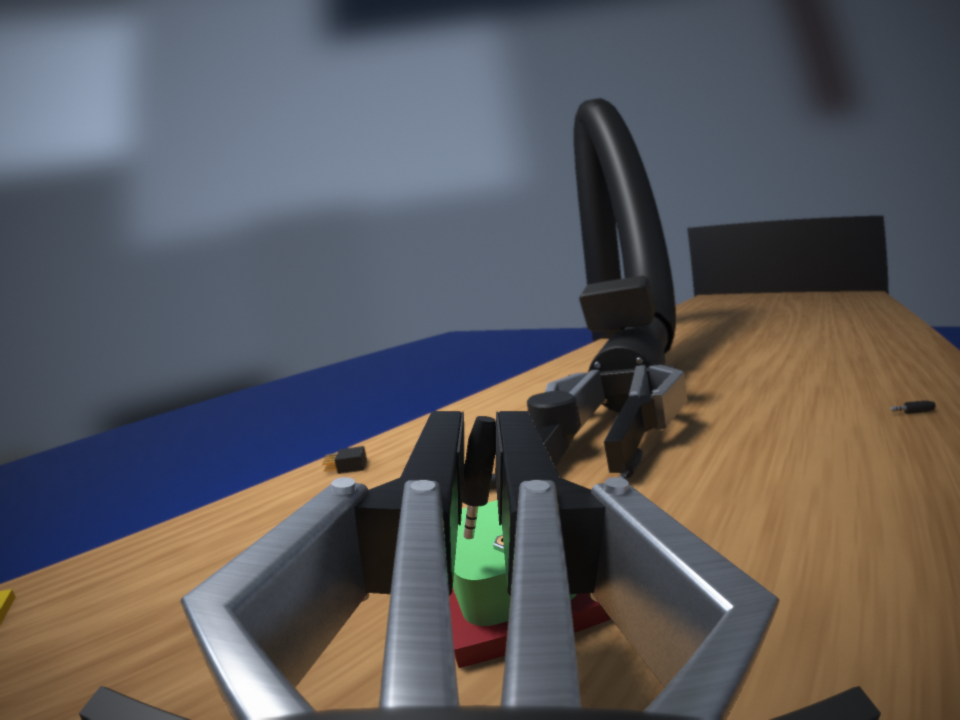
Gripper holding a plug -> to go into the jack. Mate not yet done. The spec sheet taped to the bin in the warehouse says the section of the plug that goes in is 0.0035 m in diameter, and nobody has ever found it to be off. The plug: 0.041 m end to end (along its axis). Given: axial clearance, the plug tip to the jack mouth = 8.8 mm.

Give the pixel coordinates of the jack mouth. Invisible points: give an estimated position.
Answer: x=506, y=539
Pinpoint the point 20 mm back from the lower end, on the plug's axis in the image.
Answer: x=476, y=482
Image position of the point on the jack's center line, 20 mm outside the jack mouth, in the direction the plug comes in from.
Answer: x=499, y=490
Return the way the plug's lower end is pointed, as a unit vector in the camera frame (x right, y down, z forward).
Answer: [-0.13, 0.98, 0.17]
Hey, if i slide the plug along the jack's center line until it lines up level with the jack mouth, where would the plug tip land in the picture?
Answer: x=472, y=559
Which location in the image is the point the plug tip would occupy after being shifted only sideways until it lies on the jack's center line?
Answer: x=503, y=518
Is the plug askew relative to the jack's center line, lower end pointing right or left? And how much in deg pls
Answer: Left, 15 deg
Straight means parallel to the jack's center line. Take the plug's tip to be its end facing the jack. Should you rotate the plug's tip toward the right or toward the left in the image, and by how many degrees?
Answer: Toward the right, 15°
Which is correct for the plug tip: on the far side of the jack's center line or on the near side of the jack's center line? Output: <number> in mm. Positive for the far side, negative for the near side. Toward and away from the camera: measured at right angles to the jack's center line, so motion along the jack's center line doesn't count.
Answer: -9
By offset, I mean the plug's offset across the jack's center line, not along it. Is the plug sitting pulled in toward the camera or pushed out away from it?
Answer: Pulled in toward the camera, 9 mm.
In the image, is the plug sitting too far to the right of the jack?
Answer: No
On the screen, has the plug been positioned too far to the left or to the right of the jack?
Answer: It has been positioned too far to the left.
